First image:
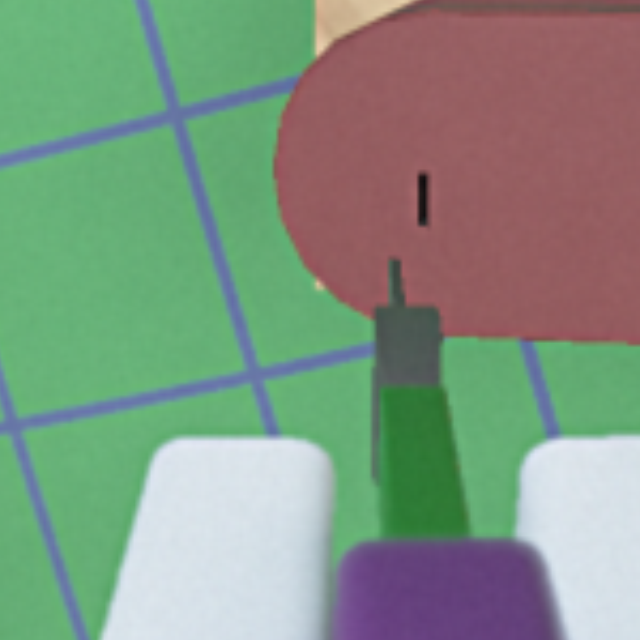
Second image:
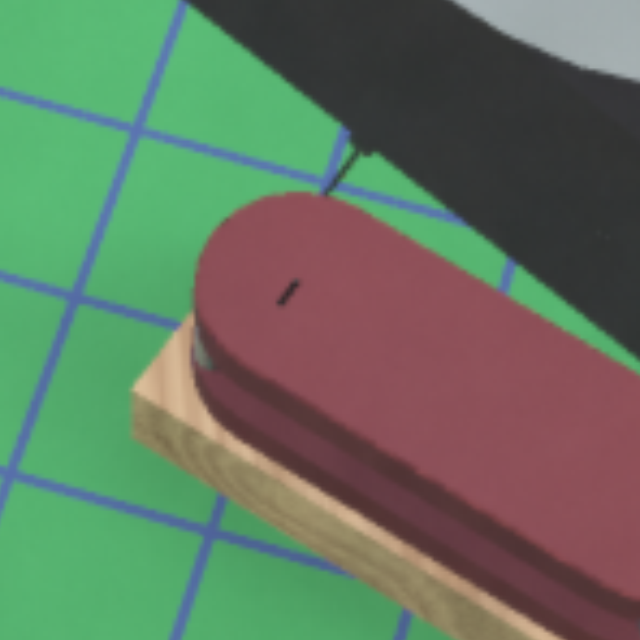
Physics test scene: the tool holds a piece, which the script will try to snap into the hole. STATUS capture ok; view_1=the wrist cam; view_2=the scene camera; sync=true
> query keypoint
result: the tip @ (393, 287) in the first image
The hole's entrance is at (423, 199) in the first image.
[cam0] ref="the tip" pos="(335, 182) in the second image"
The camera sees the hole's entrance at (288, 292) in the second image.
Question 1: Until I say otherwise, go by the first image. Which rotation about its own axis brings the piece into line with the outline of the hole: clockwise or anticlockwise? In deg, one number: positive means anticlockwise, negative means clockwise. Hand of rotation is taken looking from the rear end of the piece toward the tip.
1
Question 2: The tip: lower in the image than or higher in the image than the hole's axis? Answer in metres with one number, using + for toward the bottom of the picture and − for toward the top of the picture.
0.000
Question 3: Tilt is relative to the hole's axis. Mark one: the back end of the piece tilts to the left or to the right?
right
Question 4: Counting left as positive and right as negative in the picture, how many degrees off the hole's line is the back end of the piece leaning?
-15°
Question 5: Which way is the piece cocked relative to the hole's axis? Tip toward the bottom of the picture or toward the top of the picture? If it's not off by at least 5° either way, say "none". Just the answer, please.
none
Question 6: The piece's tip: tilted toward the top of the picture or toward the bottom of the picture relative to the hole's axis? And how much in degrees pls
Up, 1°
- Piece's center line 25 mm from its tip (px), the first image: (408, 414)
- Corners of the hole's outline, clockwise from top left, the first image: (417, 171), (429, 172), (428, 227), (417, 226)
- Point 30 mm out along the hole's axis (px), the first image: (318, 296)
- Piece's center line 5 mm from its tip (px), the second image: (347, 165)
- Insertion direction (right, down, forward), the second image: [-0.05, 0.41, 0.91]
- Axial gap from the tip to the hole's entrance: 0.028 m
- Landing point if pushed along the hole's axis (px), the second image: (320, 309)
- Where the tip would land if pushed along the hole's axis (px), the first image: (478, 198)
